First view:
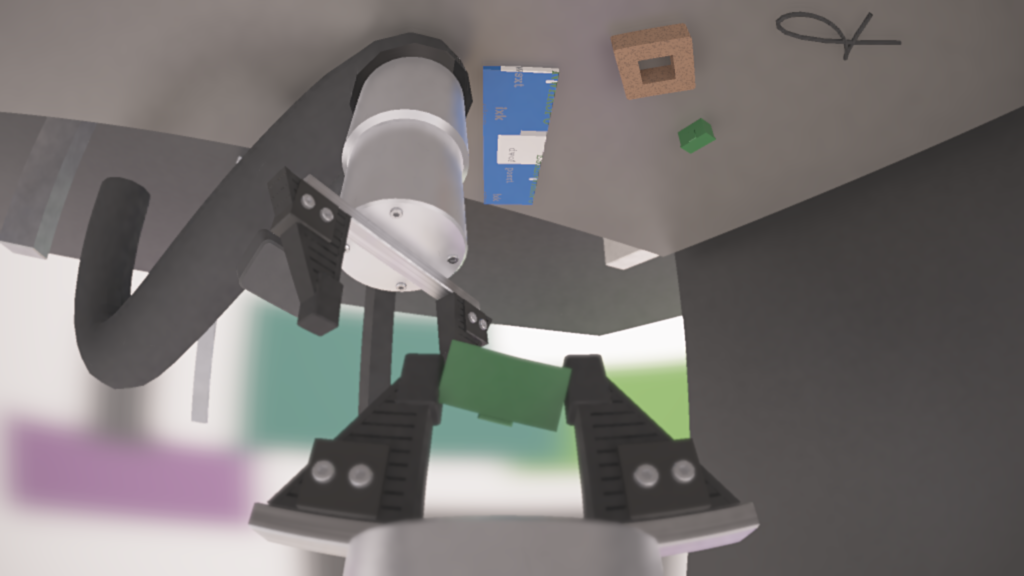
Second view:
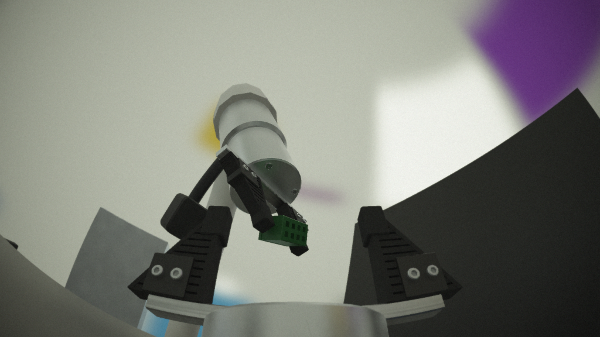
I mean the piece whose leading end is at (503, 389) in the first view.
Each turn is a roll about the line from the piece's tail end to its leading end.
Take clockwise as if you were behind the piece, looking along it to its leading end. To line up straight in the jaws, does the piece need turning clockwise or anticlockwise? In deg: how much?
Anticlockwise, 14°
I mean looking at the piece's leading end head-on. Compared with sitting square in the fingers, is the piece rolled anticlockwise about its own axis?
Yes
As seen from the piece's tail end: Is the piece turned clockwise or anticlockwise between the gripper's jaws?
Clockwise
